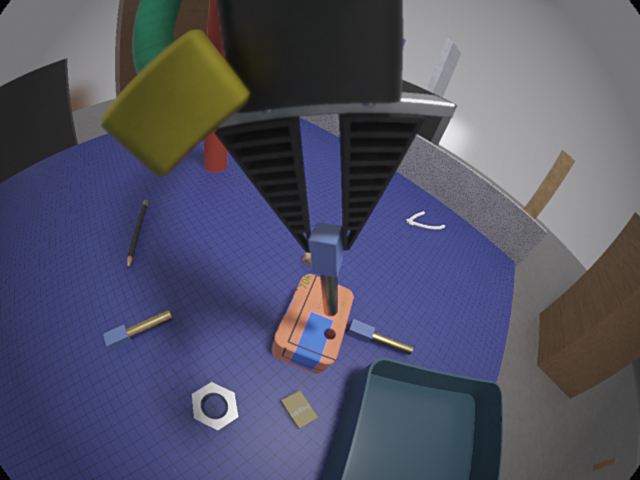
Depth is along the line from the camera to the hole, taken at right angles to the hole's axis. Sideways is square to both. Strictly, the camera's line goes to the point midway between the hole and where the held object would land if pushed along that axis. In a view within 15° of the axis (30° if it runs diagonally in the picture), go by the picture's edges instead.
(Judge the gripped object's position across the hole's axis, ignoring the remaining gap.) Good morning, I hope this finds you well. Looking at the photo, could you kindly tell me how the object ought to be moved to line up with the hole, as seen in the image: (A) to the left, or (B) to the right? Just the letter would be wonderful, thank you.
B
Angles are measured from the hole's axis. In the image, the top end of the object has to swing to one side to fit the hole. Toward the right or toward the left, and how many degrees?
Toward the right, 16°
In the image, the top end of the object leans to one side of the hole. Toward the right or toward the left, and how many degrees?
Toward the left, 16°
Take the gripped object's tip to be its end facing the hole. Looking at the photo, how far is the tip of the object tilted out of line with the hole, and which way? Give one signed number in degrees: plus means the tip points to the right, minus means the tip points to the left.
16°
